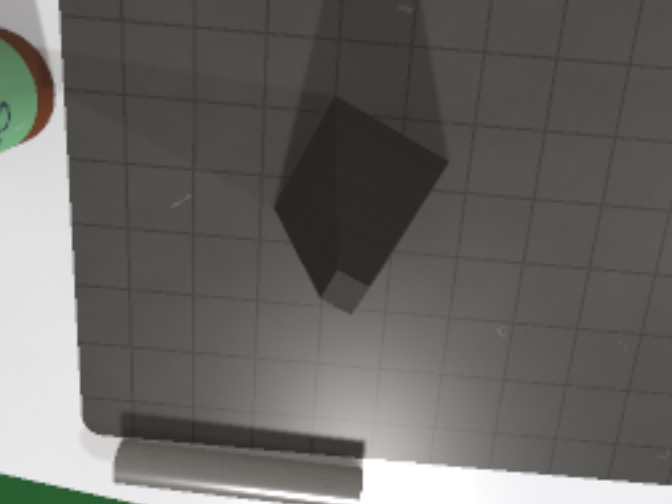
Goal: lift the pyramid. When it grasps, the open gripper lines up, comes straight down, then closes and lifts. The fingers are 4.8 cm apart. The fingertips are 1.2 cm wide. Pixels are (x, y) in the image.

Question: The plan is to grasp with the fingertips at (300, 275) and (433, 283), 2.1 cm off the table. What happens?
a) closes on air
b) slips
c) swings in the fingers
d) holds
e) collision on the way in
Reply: b
